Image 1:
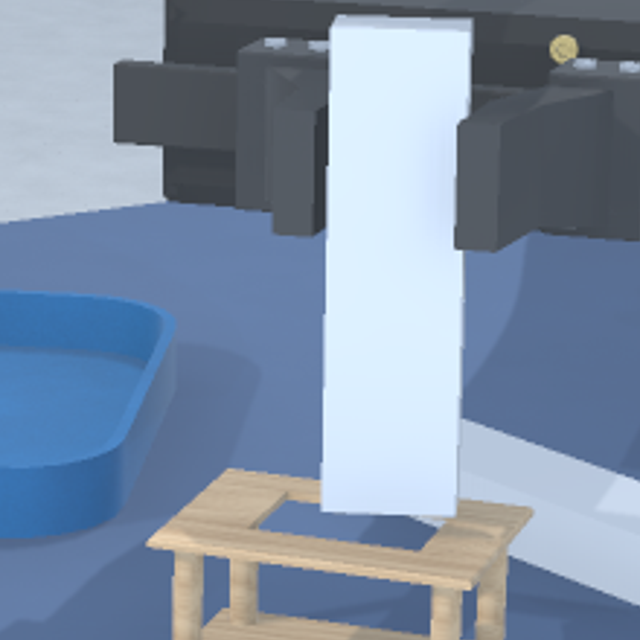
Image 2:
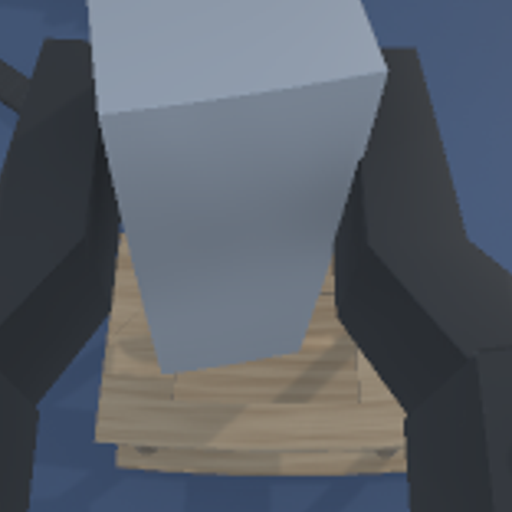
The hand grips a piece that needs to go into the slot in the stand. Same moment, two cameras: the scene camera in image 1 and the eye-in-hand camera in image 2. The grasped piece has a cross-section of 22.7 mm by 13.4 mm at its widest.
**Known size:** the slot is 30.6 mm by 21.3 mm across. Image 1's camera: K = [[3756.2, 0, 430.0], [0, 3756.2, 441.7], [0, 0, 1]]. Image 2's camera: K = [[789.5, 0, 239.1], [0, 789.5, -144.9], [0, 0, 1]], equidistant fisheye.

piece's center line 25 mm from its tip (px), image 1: [394, 361]
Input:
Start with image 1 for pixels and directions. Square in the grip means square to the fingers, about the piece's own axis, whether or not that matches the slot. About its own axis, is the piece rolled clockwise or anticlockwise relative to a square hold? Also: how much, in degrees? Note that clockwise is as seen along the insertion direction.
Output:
12 degrees anticlockwise
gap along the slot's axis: 4.5 mm
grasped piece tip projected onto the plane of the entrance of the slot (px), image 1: [389, 529]
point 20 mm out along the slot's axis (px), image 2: [271, 306]
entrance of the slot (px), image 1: [351, 520]
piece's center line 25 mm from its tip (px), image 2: [224, 278]
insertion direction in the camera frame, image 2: [0.00, 0.81, 0.59]
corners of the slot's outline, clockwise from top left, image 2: [181, 289], [354, 291], [359, 403], [172, 400]
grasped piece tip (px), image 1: [390, 504]
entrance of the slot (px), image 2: [267, 346]
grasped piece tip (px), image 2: [223, 328]
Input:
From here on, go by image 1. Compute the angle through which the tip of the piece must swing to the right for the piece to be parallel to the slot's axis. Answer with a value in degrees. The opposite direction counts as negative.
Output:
-1
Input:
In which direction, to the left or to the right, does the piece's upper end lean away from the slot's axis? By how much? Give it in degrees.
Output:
1 degree left
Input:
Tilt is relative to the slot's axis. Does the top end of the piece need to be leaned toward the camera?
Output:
Yes
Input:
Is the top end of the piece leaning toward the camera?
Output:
No
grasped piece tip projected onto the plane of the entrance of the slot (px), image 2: [223, 336]
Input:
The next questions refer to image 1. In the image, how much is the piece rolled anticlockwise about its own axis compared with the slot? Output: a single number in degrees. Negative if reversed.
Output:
13
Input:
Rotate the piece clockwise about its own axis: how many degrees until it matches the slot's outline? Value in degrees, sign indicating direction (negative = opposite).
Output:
13
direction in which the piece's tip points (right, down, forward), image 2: [-0.02, 0.78, 0.63]
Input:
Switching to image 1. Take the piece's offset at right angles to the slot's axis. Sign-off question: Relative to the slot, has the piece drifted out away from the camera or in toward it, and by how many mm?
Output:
In toward the camera, 3.8 mm
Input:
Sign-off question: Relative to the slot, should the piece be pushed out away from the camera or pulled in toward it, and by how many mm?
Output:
Out away from the camera, 3.8 mm
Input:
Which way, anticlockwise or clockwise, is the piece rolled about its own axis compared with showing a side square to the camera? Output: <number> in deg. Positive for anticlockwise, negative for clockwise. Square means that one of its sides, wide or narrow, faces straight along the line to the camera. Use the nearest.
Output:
-3
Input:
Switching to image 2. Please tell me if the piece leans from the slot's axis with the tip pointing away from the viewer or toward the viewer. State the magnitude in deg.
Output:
3 degrees away
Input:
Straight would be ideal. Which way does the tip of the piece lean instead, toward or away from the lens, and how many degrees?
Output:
Away from the lens, 3°
